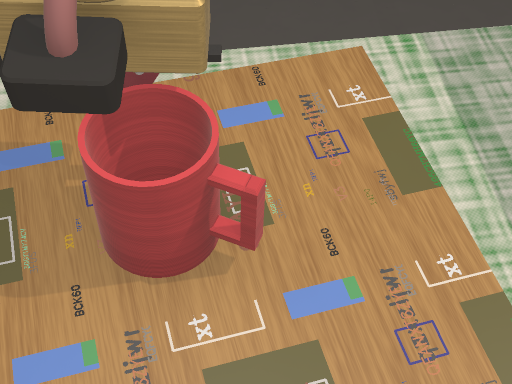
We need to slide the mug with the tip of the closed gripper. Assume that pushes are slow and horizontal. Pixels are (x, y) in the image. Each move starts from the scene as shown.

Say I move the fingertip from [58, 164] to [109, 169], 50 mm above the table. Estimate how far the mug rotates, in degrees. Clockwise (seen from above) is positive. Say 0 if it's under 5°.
0

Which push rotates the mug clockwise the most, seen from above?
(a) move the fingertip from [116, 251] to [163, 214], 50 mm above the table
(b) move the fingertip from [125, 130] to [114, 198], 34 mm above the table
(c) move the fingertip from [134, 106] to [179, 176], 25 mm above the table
(c)
